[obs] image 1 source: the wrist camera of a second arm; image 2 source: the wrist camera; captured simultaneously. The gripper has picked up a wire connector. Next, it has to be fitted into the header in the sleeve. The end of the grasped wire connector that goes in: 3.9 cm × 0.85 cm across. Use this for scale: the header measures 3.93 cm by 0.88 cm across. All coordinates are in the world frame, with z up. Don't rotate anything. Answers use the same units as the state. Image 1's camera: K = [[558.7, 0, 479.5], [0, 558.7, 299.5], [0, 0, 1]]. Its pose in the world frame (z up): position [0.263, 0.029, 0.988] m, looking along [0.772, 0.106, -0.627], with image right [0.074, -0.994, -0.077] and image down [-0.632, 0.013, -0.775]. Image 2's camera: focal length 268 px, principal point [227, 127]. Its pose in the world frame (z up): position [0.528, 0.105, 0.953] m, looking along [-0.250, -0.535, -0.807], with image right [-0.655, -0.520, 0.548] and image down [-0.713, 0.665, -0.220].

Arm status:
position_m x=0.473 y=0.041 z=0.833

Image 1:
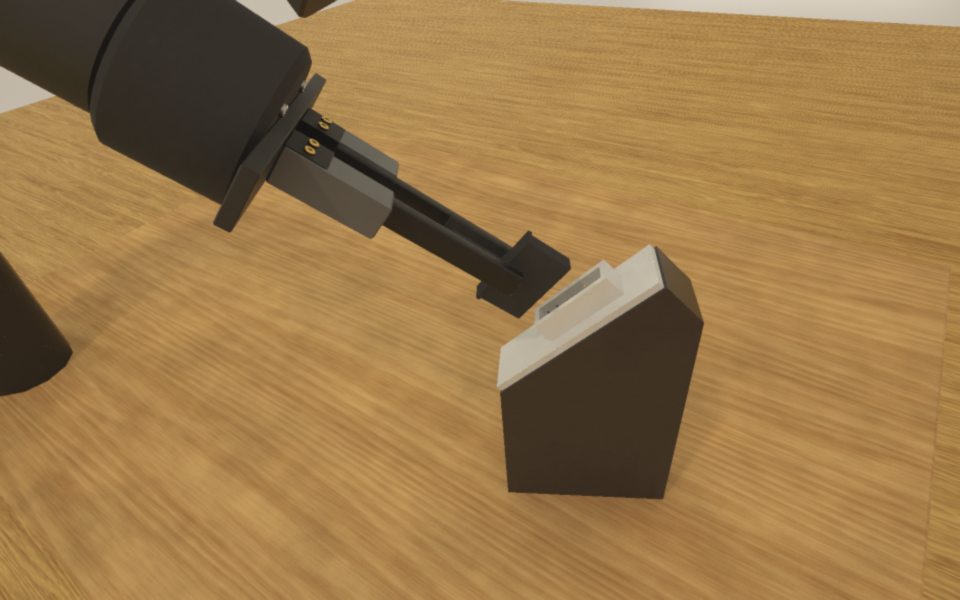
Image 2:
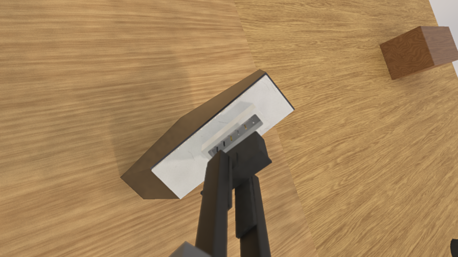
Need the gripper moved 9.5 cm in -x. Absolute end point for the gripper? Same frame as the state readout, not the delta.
x=0.378 y=0.041 z=0.833
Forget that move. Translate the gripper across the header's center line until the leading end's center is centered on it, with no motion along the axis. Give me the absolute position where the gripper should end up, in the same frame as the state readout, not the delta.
x=0.477 y=0.037 z=0.836
